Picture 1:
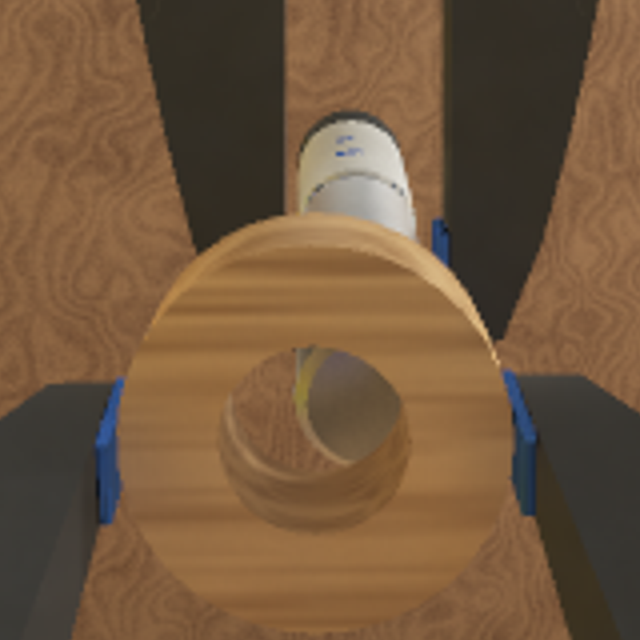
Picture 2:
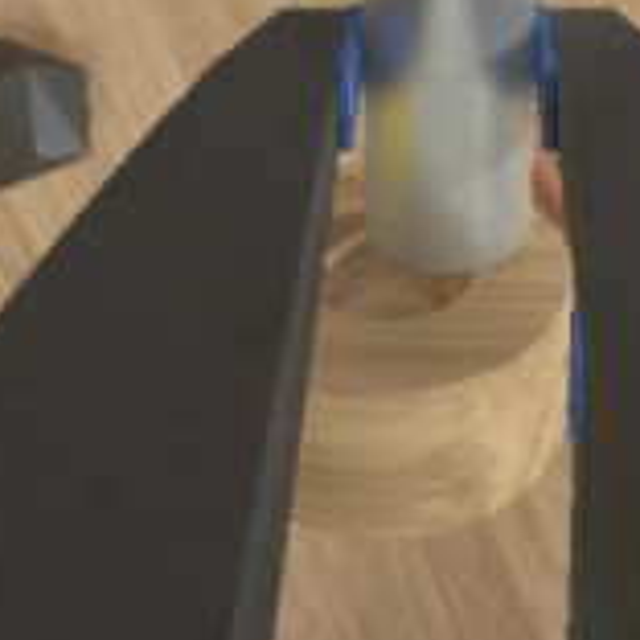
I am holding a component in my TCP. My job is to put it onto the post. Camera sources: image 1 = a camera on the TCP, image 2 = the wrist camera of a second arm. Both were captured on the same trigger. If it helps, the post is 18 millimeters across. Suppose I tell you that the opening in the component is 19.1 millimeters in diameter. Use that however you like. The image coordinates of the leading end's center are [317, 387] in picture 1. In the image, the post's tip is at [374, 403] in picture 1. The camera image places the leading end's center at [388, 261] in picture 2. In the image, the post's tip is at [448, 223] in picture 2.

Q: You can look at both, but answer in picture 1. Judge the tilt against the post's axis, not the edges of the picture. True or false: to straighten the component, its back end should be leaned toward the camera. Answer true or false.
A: false
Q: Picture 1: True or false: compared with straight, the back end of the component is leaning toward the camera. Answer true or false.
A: true
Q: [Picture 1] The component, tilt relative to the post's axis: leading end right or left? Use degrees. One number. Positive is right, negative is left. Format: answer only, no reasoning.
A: 1
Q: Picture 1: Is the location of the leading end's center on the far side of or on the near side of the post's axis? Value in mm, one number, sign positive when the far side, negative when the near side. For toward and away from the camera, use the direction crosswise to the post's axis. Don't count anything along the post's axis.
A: -3
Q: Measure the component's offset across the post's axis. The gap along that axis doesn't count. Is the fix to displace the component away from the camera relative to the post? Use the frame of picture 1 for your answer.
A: Yes
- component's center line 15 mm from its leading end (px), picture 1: [314, 438]
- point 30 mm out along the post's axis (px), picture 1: [389, 555]
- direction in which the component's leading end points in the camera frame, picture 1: [0.02, -0.07, 1.00]
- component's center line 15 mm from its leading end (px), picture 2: [386, 384]
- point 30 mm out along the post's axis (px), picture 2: [448, 439]
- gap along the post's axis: 2 mm
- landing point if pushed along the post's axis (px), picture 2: [387, 243]
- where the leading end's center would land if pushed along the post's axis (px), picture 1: [317, 378]
